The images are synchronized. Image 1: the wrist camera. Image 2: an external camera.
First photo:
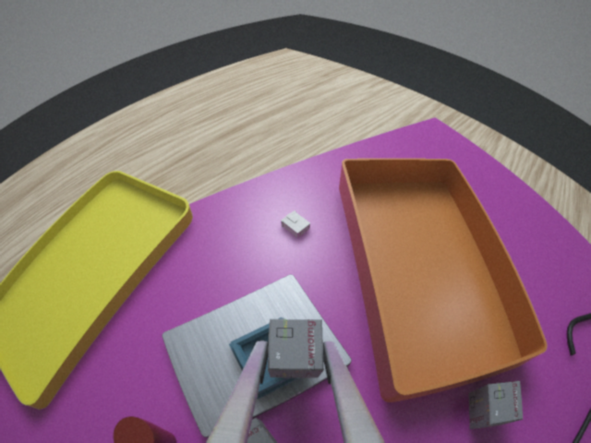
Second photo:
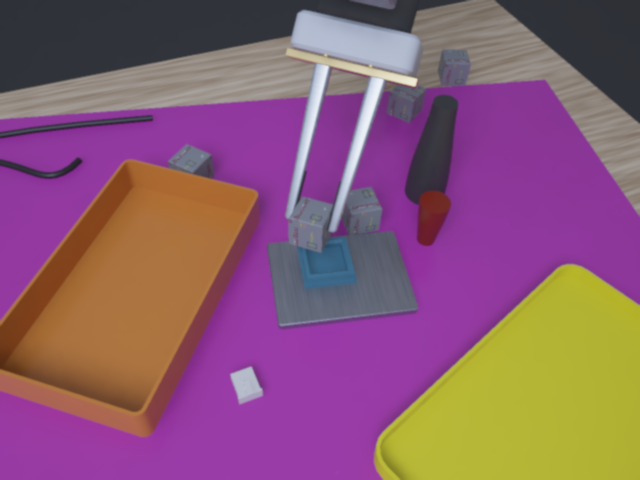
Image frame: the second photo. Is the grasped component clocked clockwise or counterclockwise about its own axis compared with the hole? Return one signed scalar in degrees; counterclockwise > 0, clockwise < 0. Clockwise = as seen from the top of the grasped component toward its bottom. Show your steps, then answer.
Across its bottom, its midline runs from (296, 233) to (326, 241)
Matched to the hole, that would run from (295, 239) to (327, 235)
So it's rolled about 30° clockwise
So: -30
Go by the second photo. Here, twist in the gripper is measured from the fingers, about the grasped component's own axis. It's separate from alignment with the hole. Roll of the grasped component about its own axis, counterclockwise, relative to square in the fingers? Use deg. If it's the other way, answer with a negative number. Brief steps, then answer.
Across its bottom, its midline runs from (296, 233) to (326, 241)
Square in the fingers, that would run from (296, 233) to (326, 241)
So it's rolled about 0°
So: 0
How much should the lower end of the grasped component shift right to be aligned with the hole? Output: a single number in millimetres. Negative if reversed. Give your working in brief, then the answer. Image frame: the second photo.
Bottom at (311, 237), hole at (326, 256)
Gap along the axis ≈ 11.5 mm
Pushed straight in, it lands at (310, 246)
Its miss has a component of 16.7 px left
Scale that way ≈ 1.24 px/mm
Offset = 16.7 / 1.24 = 13.5 mm
So: 13.5
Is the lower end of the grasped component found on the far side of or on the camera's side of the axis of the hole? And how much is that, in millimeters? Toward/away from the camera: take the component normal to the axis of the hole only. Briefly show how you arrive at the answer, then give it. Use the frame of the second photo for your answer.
The second photo: bottom at (311, 237), hole at (326, 256)
The first photo: bottom at (294, 355), hole at (269, 353)
Let g be the gap along the axis, d the offset away from the second photo's camera, and s the offset to the right in the second photo
s ≈ -13.5 mm
In the second photo it looks 14.1 mm out along the axis: 0.63 g + 0.78 d + 0.02 s = 14.1
In the first photo it looks -5.3 mm out along the axis: 0.29 g - 0.96 d = -5.3
Solving: g = 11.6 mm, d = 9.0 mm
So: far side, 9.0 mm
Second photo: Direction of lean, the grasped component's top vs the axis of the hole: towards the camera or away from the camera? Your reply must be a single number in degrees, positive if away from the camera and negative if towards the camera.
5
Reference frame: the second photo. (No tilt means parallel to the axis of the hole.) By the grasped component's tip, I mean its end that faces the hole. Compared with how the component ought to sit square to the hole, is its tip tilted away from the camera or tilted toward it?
Toward it
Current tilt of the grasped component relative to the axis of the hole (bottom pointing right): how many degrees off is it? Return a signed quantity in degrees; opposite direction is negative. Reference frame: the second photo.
1
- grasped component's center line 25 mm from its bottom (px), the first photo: (295, 345)
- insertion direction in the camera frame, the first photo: [0.01, 0.66, 0.75]
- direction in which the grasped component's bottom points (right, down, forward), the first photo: [-0.03, 0.61, 0.79]
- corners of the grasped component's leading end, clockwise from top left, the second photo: (302, 223), (331, 231), (320, 252), (290, 243)
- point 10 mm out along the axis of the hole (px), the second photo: (327, 248)
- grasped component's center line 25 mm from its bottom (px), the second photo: (311, 214)
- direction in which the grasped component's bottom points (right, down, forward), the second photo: [-0.03, 0.71, 0.71]
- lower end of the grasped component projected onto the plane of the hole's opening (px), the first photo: (294, 360)
